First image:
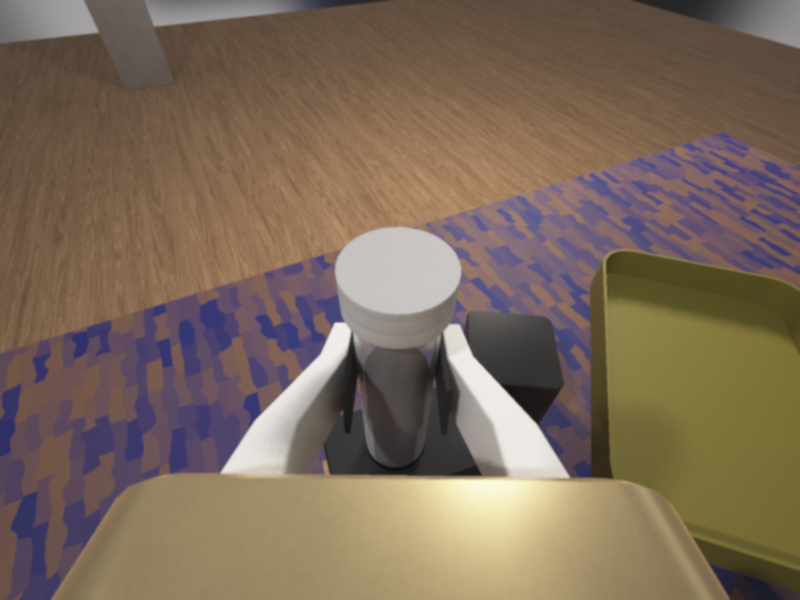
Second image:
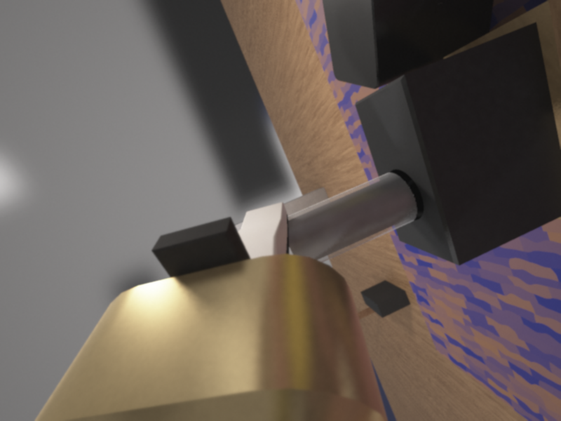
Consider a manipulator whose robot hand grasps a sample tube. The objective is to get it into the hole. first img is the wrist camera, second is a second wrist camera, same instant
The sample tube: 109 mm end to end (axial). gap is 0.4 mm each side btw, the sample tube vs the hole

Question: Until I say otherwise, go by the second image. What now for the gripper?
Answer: It's lined up and straight, so guide it straight in.
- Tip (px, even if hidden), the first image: (395, 438)
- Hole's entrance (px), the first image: (395, 440)
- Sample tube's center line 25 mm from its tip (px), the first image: (395, 413)
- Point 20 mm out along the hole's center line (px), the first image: (395, 421)
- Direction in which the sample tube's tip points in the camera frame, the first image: [-0.01, 0.66, 0.75]
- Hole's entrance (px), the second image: (404, 195)
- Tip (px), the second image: (399, 196)
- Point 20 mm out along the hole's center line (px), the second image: (368, 210)
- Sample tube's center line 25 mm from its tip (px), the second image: (355, 216)
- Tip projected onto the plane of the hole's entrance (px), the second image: (404, 195)
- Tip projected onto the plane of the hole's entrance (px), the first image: (395, 440)

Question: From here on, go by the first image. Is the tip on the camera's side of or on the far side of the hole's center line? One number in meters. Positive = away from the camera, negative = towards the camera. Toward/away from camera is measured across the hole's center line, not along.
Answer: 0.000
